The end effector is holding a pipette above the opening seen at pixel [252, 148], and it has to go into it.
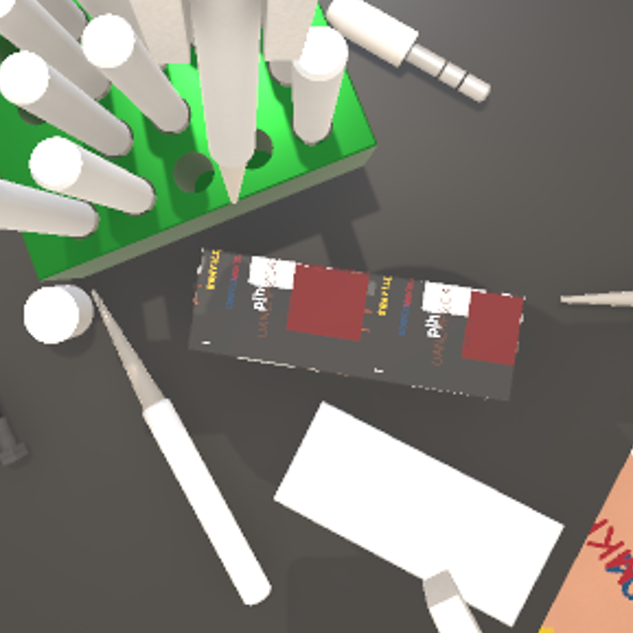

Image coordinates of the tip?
(234, 201)
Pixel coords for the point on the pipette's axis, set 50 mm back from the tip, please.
(231, 140)
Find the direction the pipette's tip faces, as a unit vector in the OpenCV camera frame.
[0.04, 0.22, 0.98]
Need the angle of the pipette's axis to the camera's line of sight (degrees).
16 degrees
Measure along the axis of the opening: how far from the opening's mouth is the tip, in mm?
Can't tell exactly from nearly end-on: probably 0 to 14 mm. A side view would help.
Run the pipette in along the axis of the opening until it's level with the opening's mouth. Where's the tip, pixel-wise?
(234, 201)
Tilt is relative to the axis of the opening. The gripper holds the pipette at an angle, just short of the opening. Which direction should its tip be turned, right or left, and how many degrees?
Right, 4 degrees
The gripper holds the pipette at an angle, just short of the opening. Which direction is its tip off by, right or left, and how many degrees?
Left, 4 degrees
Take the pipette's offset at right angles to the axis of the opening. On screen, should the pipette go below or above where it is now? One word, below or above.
above
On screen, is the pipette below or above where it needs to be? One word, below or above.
below
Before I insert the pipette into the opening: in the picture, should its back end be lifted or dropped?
Dropped
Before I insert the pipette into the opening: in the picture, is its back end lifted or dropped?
Lifted
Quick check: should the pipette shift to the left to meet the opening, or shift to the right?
It should shift to the right.
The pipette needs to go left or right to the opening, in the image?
Right
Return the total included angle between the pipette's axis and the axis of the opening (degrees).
12 degrees
